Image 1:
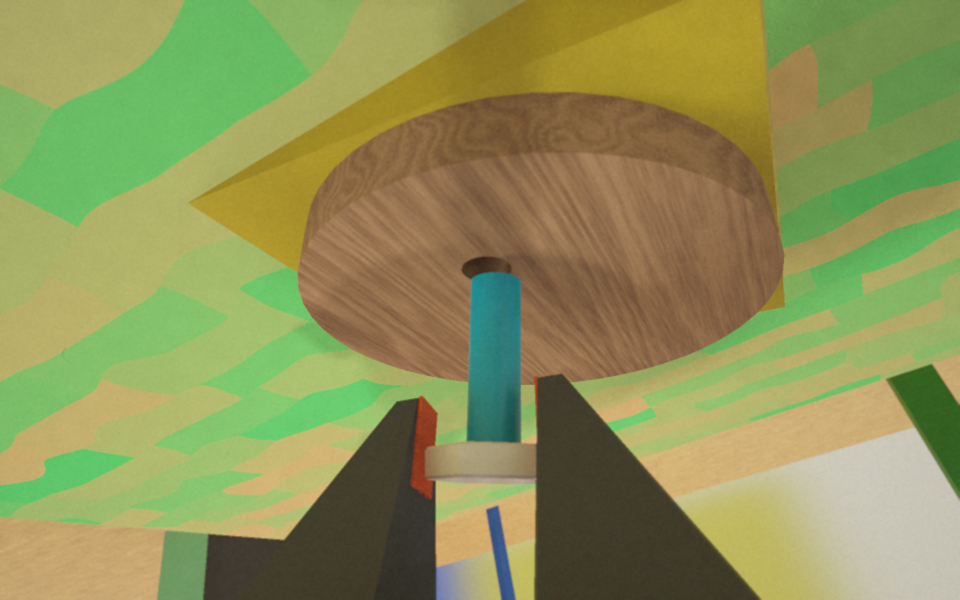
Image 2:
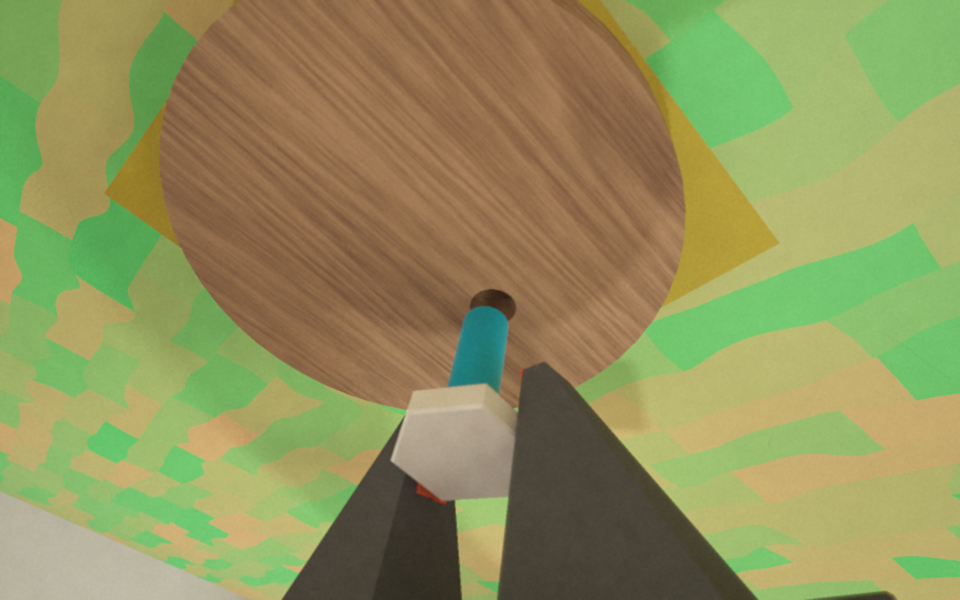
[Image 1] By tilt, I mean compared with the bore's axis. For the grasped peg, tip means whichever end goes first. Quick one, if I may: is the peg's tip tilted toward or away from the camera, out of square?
Toward

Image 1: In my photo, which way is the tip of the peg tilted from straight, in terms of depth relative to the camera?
Toward the camera

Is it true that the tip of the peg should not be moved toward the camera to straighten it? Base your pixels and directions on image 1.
Yes

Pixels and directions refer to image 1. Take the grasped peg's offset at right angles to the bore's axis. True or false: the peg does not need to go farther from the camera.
False

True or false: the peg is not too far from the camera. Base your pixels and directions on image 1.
True

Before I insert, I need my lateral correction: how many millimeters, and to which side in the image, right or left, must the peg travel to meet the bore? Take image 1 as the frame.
1.9 mm, left

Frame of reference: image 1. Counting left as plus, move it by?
1.9 mm
